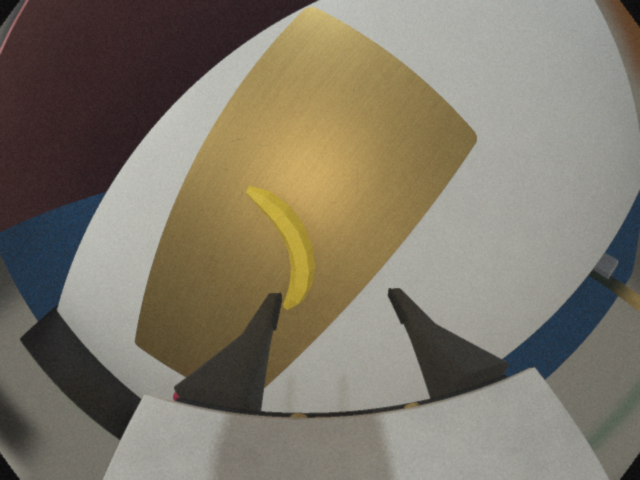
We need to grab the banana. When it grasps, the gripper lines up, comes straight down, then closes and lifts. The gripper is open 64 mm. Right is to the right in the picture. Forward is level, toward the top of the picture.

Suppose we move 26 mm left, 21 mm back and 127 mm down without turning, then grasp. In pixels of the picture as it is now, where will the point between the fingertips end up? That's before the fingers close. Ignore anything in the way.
(302, 248)

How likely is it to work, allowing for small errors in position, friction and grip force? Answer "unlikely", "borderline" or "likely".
likely
